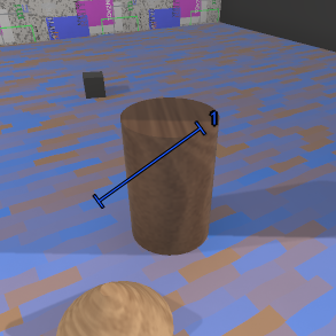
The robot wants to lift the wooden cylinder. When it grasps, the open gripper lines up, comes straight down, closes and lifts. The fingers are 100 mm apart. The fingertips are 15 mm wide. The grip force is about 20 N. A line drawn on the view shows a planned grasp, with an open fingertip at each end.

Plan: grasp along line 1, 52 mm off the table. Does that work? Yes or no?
Yes
